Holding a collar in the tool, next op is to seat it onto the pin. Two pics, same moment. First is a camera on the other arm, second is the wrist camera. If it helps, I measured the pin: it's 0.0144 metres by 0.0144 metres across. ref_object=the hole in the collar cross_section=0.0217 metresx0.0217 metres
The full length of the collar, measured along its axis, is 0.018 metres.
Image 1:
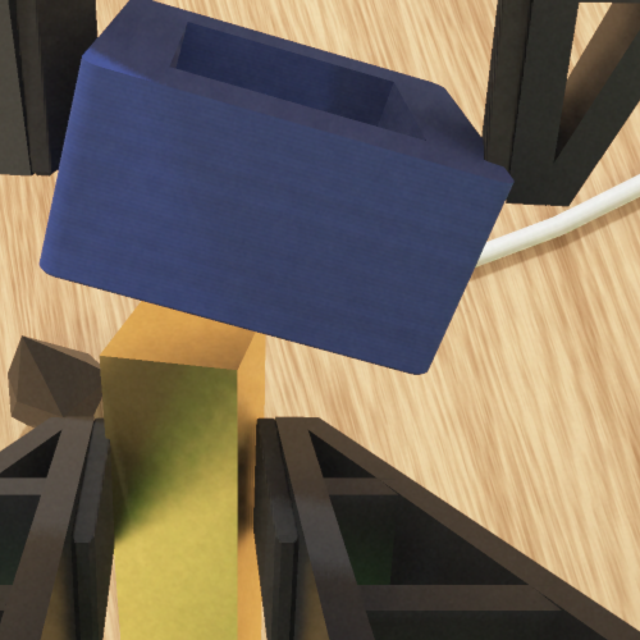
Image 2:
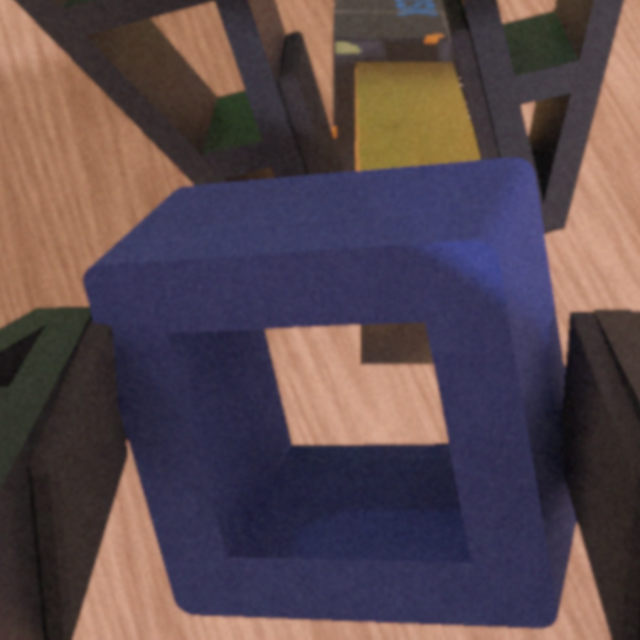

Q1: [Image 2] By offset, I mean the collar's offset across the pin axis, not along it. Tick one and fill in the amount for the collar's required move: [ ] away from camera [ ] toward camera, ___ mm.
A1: Away from camera, 1 mm
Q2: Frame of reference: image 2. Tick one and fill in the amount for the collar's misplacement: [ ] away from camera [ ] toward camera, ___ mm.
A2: Toward camera, 1 mm
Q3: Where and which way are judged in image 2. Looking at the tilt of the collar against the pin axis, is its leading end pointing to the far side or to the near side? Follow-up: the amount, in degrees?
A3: 0°
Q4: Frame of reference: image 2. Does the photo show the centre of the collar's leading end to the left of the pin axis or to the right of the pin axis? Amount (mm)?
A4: left, 6 mm
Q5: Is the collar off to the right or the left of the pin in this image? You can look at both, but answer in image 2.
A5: The left
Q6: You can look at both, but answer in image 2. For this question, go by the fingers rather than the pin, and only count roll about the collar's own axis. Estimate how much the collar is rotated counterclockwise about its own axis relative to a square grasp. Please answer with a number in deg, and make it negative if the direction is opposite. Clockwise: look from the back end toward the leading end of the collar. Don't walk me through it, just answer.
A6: 12
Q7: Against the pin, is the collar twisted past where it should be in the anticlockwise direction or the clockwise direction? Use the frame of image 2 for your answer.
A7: anticlockwise
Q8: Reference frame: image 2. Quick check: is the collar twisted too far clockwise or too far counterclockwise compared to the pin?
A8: counterclockwise
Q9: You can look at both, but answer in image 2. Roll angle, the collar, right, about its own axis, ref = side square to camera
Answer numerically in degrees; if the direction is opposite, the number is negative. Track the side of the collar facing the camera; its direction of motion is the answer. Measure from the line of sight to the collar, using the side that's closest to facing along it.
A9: -36
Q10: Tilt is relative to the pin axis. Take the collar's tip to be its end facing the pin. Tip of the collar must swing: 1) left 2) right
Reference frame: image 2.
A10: 1
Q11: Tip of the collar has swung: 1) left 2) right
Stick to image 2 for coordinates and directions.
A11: 2
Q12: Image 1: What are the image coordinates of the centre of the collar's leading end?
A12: [239, 250]
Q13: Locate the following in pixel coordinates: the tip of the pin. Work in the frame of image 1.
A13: [186, 332]
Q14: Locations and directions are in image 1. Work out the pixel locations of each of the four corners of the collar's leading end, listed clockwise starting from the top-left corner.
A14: [97, 153], [384, 233], [430, 381], [34, 273]
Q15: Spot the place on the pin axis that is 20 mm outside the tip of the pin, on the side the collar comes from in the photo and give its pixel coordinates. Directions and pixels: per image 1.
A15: [181, 145]
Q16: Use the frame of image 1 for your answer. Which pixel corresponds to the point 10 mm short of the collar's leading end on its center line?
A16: [269, 156]
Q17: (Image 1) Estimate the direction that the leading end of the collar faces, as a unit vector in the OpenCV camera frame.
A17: [-0.26, 0.84, 0.47]
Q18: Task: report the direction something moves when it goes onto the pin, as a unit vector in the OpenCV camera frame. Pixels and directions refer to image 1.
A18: [0.03, 0.89, 0.45]
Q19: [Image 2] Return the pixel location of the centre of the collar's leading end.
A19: [376, 343]
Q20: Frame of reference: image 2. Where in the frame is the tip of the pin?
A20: [431, 301]
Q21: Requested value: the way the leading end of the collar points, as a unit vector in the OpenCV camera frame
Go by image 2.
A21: [0.28, -0.37, 0.89]
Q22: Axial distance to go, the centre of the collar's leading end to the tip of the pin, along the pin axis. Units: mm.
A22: 10 mm
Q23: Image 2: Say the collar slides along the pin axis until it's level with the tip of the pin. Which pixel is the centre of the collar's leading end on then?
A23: [374, 298]
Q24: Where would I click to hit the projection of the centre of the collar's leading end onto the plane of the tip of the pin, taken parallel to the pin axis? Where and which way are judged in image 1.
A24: [239, 338]
